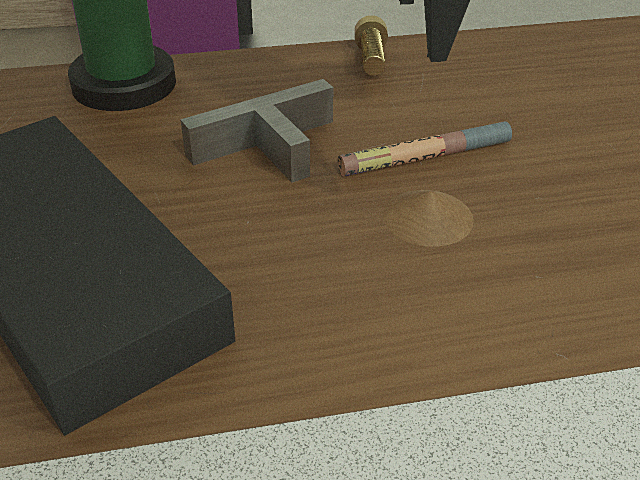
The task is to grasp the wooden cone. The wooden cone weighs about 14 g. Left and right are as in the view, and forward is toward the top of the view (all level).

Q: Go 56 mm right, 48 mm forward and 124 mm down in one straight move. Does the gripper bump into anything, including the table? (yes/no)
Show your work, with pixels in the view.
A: Path of the gripper's tip: (419, 28) to (476, 162)
Height above the table: 147 mm to 23 mm
Nothing is in the way.
Answer: no
